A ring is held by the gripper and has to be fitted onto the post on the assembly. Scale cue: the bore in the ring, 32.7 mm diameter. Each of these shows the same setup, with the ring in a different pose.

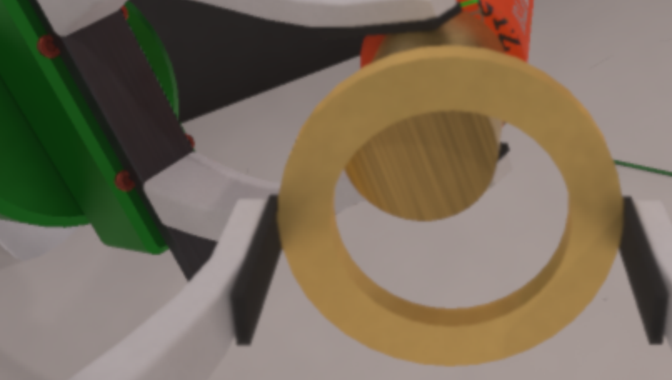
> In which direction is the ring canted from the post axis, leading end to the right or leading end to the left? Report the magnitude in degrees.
5° left
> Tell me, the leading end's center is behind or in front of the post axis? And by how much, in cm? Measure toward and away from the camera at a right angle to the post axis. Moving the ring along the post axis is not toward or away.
0.52 cm behind

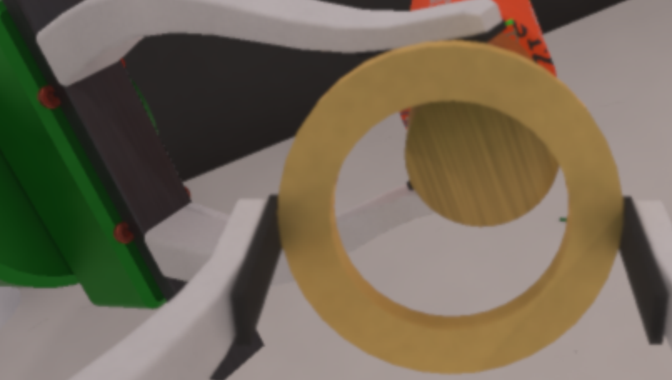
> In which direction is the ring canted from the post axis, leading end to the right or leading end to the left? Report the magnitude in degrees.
0°
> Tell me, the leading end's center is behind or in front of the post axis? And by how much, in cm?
0.55 cm behind

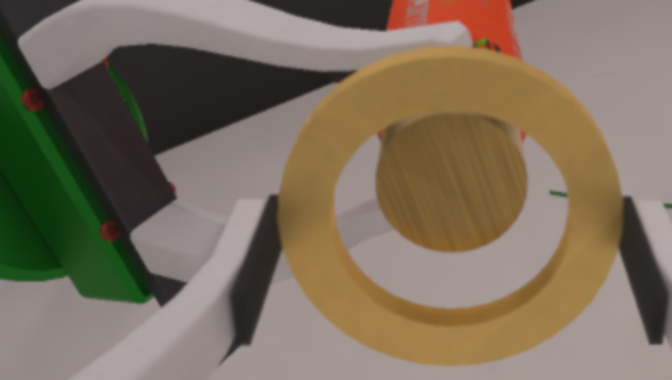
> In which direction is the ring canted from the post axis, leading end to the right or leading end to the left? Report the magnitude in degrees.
0°
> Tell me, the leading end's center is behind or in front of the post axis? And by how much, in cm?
0.00 cm

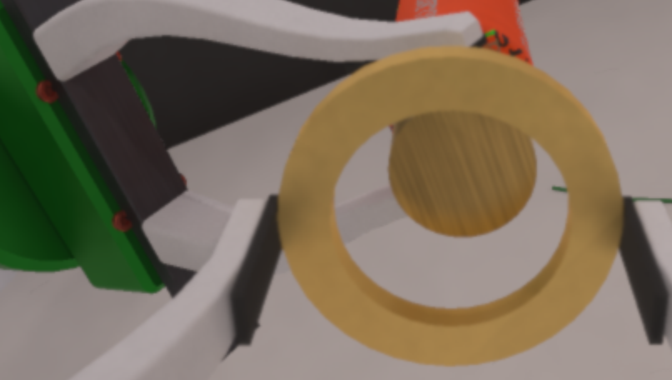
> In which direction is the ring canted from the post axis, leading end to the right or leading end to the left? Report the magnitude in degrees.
0°
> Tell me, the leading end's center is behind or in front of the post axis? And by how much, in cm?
0.04 cm behind

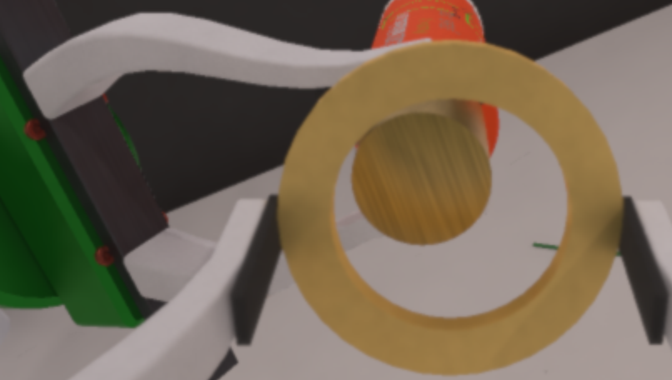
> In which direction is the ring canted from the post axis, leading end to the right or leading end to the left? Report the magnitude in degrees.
0°
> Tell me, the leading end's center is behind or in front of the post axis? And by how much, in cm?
0.28 cm in front
